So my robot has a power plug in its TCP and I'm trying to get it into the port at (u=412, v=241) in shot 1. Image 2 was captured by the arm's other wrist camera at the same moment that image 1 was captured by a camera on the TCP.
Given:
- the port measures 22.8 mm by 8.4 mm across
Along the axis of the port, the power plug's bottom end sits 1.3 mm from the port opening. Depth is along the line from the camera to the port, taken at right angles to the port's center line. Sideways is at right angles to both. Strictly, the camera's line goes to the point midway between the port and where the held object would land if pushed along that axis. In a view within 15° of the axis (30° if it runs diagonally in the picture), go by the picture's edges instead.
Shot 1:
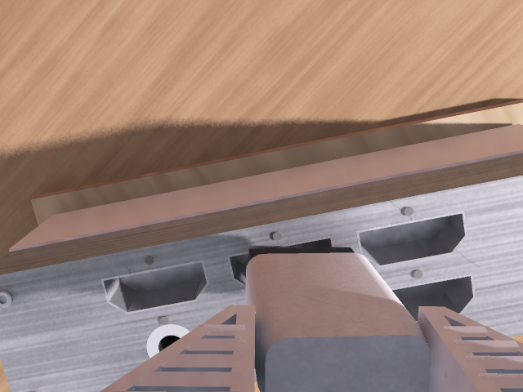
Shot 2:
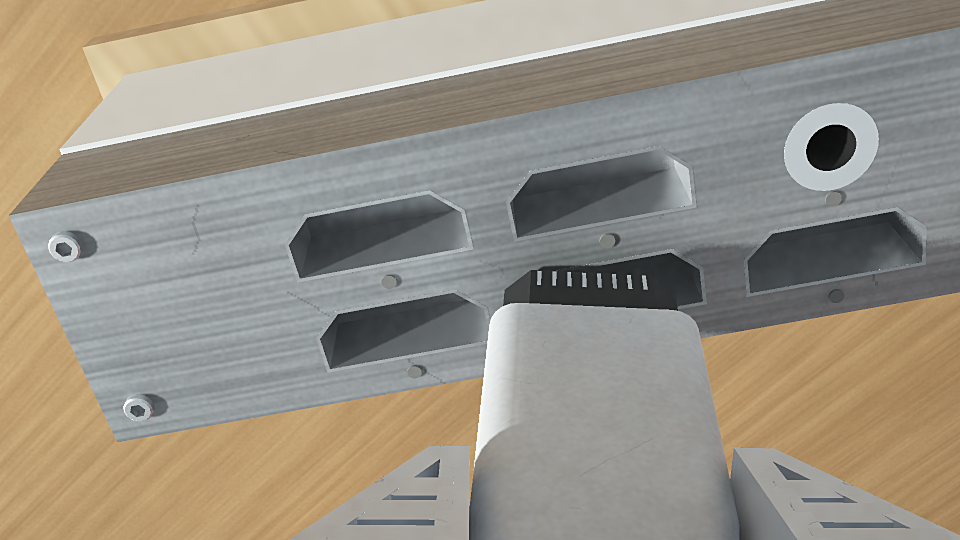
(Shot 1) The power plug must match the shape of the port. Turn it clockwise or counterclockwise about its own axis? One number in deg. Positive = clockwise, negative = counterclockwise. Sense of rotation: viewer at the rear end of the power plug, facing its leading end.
-12
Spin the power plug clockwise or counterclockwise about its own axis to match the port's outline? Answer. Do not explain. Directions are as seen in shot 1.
Counterclockwise
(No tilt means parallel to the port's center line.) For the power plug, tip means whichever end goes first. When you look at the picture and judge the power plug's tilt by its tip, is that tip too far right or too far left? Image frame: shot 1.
The tip is too far left.
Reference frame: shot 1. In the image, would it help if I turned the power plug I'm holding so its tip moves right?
Yes
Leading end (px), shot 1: (299, 265)
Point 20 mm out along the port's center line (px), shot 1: (436, 273)
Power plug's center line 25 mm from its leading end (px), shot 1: (318, 308)
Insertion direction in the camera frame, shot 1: [0.01, -0.23, 0.97]
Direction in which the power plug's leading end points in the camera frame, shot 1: [-0.08, -0.21, 0.98]
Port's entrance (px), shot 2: (402, 329)
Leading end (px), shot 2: (589, 297)
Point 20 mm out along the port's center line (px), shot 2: (395, 420)
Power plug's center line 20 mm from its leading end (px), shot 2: (593, 390)
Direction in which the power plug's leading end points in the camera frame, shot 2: [0.07, -0.51, 0.86]
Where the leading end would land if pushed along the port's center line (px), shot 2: (588, 293)
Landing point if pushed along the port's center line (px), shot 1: (299, 263)
